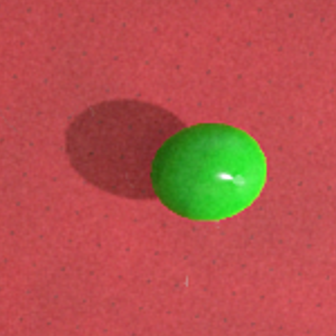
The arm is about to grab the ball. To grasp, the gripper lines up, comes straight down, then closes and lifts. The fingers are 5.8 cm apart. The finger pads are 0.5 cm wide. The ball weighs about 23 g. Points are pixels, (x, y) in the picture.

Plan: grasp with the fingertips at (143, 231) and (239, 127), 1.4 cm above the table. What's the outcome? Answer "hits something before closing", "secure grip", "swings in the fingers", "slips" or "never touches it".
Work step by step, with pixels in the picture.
Way in: clear.
The fingers overlap it by 2.8 cm from their tips.
Width at the pads: 4.0 cm
Once gripped, the pads press on it head-on.
Weight: about 23 g
Center of mass: (206, 172), 0.1 cm horizontally from the middle of where it's gripped
The pads can hold that.
Answer: secure grip
